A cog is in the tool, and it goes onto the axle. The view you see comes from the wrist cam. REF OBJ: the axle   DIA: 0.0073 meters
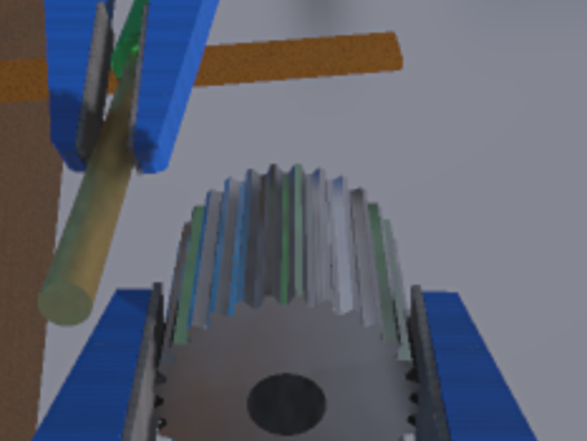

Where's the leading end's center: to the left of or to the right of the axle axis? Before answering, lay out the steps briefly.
Leading end at [287, 257], axle at [65, 304]
Gap along the axis ≈ 1.6 mm
Pushed straight on, it lands at [287, 248]
Its miss has a component of 209.6 px to the right
Scale that way ≈ 7.59 px/mm
Offset = 209.6 / 7.59 = 27.6 mm
So: right
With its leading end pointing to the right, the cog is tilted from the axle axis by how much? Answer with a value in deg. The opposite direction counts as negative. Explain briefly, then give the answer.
Leading end at [287, 257]
20 mm back along its center line: [286, 391]
If it were straight, that would be at [286, 391]
The difference has a component of 0.0 px to the left
At about 9.33 px/mm, that's 0.0 / 9.33 = 0.0 mm
Its rear end leans asin(0.0 / 20) = 0° that way
So: 0
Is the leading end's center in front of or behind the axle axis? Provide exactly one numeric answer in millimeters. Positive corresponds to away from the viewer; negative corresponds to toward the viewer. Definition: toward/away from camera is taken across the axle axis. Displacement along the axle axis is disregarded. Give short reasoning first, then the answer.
Leading end at [287, 257], axle at [65, 304]
Gap along the axis ≈ 1.6 mm
Pushed straight on, it lands at [287, 248]
Its miss has a component of 88.5 px toward the viewer
Scale that way ≈ 6.22 px/mm
Offset = 88.5 / 6.22 = 14.2 mm
So: -14.2
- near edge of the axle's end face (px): [68, 282]
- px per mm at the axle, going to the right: 7.6
